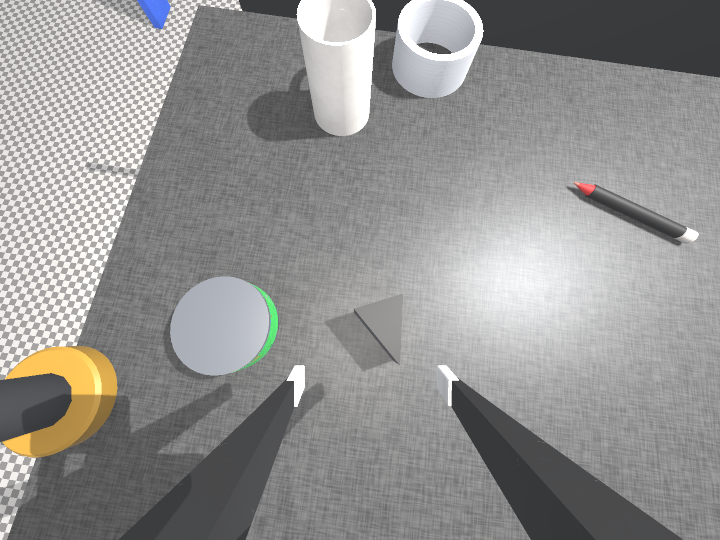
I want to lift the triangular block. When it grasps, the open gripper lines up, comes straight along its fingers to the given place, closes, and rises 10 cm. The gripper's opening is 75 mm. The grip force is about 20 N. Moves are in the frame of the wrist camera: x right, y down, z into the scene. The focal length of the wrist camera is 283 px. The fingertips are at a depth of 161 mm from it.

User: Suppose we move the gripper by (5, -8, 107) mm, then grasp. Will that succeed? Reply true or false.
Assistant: true
